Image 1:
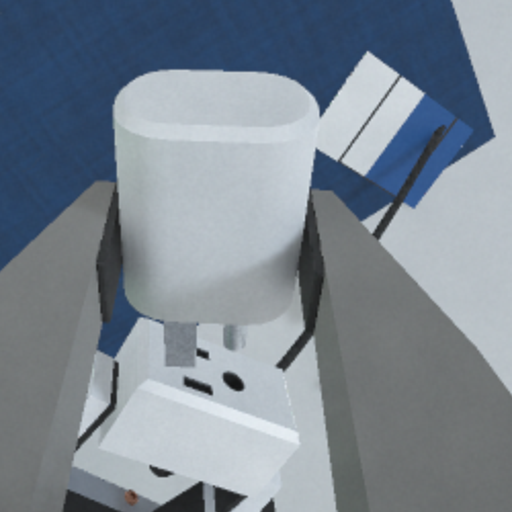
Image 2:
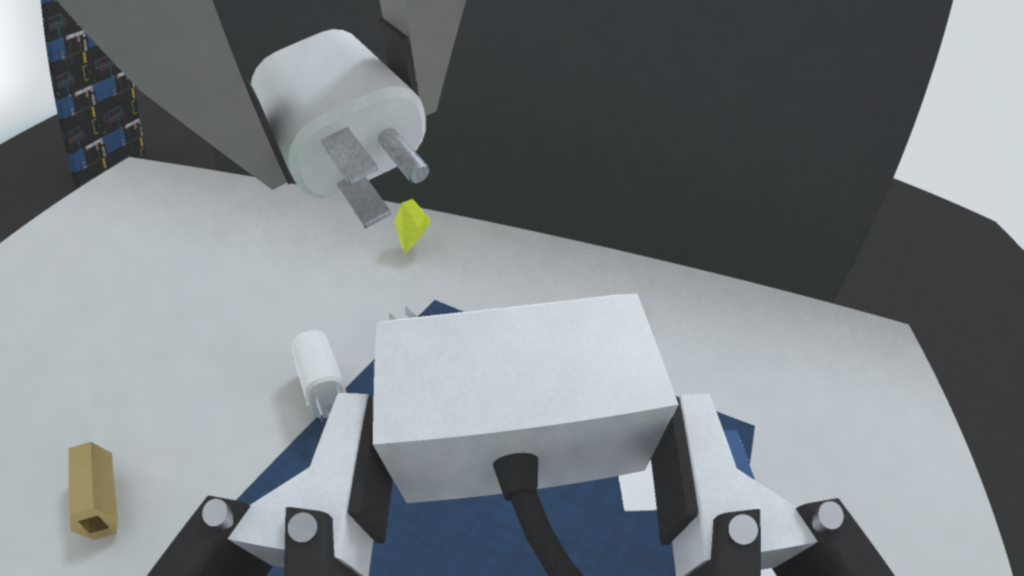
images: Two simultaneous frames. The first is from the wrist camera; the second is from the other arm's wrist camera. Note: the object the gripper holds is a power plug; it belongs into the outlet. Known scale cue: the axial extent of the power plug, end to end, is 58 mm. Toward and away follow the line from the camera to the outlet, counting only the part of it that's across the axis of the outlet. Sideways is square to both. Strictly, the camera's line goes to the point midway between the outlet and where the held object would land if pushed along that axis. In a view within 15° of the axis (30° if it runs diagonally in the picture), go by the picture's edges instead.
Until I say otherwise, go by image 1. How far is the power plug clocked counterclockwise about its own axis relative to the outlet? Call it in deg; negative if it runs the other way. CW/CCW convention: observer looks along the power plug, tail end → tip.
-4

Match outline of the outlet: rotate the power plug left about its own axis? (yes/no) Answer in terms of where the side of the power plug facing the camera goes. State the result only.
No

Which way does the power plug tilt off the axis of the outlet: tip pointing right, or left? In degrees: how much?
Right, 21 degrees

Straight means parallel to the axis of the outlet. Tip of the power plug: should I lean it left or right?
Left.

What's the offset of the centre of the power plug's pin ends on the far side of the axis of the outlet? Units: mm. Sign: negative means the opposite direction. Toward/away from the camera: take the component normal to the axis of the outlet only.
-26.7

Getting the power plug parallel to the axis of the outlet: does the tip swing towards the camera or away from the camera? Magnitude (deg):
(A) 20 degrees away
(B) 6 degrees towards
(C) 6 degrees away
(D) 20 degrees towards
D
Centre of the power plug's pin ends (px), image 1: (206, 342)
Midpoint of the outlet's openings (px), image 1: (213, 374)
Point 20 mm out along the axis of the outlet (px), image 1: (252, 320)
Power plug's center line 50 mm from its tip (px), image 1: (214, 139)
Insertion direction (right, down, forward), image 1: [-0.46, 0.78, 0.42]
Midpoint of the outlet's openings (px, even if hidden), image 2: (497, 342)
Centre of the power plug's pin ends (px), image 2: (394, 187)
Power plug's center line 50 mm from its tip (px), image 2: (315, 85)
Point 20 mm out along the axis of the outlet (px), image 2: (487, 269)
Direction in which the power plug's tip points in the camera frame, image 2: [0.57, 0.67, -0.47]
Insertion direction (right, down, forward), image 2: [0.13, 0.73, -0.67]
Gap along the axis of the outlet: 24.5 mm
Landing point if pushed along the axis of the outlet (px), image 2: (388, 275)
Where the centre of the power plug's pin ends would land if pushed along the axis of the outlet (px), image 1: (155, 417)

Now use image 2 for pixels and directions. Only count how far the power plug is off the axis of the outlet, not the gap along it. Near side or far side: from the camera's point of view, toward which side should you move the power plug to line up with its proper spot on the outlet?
Far side

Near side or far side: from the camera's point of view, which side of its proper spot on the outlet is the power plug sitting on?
Near side

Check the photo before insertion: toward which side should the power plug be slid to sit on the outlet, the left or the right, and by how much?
The right, 18.4 mm

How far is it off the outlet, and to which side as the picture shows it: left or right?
18.4 mm to the left
